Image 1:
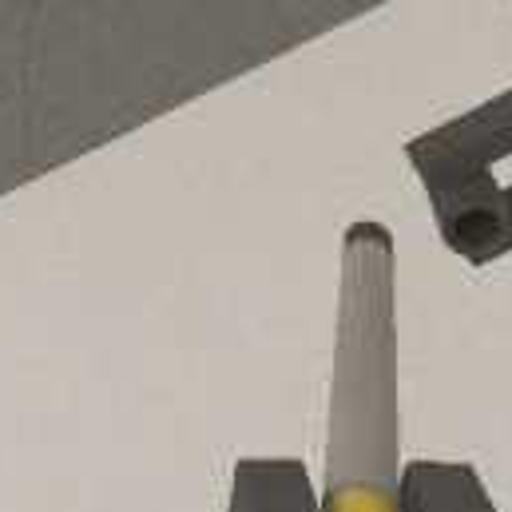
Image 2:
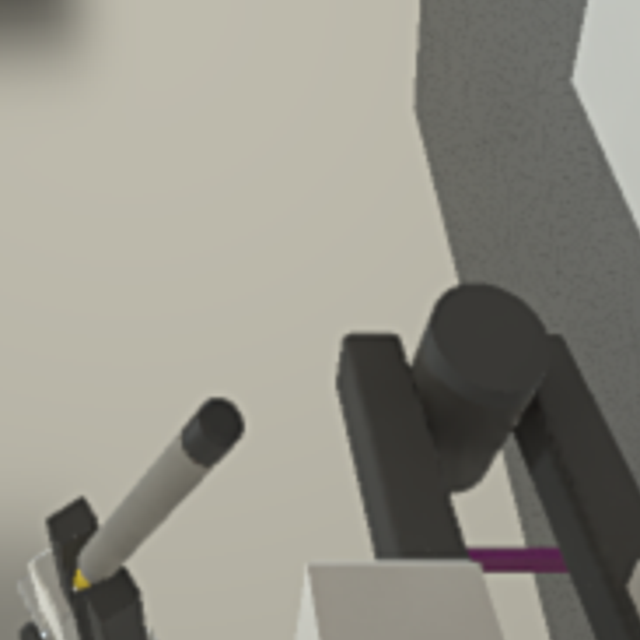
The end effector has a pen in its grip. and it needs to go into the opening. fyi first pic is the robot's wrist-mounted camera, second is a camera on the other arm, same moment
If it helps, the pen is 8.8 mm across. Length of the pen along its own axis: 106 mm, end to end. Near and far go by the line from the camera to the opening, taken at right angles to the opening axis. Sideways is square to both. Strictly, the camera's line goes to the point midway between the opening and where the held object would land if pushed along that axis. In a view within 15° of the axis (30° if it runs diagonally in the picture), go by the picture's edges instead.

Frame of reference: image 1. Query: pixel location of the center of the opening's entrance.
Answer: (478, 230)
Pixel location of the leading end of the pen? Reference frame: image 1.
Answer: (368, 240)
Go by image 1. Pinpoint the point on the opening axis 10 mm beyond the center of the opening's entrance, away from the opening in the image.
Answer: (489, 259)
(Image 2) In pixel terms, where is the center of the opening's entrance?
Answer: (438, 440)
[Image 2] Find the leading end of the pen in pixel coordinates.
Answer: (223, 419)
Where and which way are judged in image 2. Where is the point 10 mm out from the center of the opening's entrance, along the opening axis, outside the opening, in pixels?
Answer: (424, 470)
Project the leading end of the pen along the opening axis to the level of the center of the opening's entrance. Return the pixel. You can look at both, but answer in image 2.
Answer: (235, 336)
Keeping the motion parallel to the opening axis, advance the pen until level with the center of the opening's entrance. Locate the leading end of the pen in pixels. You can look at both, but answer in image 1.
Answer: (347, 158)
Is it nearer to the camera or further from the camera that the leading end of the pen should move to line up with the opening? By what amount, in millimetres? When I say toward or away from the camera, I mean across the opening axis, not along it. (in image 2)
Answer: 3.3 mm nearer
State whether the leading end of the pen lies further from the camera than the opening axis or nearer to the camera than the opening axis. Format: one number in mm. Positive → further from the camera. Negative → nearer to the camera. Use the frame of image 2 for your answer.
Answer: 3.3
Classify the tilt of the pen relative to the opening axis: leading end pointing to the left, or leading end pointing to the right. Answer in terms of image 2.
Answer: right
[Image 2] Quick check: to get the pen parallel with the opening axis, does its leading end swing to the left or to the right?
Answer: left
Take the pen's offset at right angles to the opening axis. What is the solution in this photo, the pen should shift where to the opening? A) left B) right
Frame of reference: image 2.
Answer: B
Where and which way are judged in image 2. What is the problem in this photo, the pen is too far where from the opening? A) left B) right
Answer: A
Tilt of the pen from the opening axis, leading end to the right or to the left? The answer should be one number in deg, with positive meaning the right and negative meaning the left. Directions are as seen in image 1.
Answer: 5
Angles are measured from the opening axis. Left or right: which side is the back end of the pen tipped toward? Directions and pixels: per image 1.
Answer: Left
